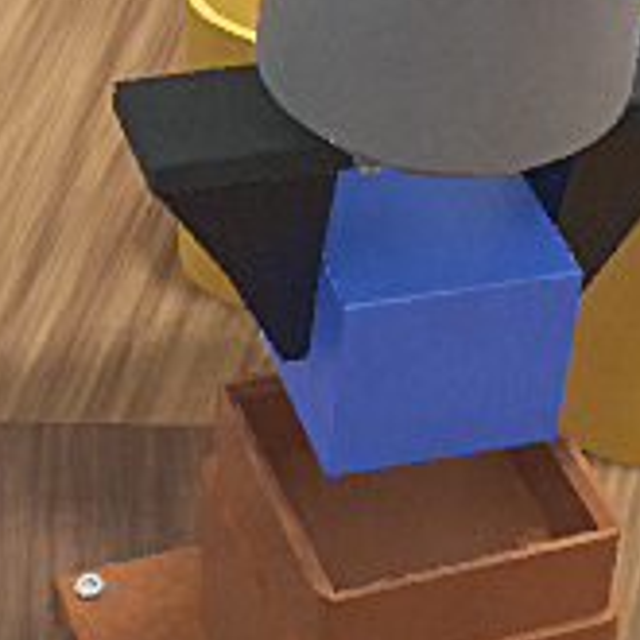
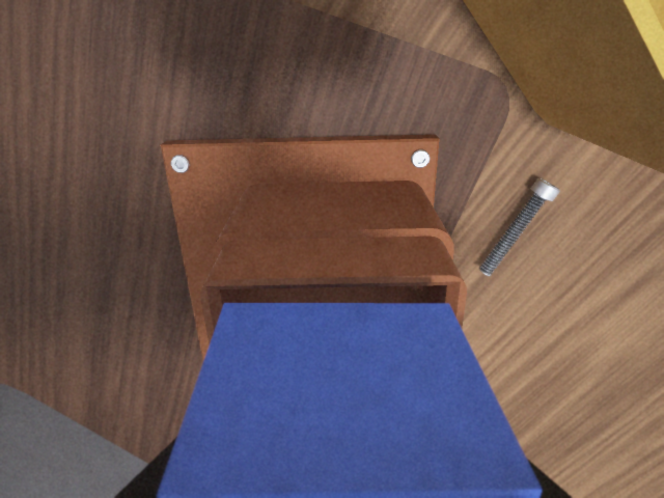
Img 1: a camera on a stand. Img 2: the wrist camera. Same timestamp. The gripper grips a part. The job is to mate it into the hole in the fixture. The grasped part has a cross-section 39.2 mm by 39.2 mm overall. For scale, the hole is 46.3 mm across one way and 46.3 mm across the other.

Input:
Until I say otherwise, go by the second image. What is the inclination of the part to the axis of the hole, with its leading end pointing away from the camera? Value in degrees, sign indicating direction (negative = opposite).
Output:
0

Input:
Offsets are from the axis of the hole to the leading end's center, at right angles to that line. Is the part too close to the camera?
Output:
Yes.

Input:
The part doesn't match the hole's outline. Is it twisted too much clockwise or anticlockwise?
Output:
clockwise
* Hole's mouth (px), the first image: (414, 454)
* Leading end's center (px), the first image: (400, 379)
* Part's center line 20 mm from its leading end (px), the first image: (412, 287)
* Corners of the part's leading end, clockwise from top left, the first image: (253, 320), (469, 287), (555, 440), (326, 478)
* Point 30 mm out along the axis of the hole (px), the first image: (427, 319)
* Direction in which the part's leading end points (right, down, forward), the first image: [-0.03, 0.80, 0.60]
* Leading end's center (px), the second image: (334, 387)
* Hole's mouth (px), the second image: (335, 381)
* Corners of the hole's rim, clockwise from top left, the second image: (217, 294), (449, 290), (431, 451), (243, 453)
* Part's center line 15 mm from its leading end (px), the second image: (338, 453)
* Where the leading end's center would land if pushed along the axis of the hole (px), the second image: (334, 353)
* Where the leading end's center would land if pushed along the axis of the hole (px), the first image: (397, 423)
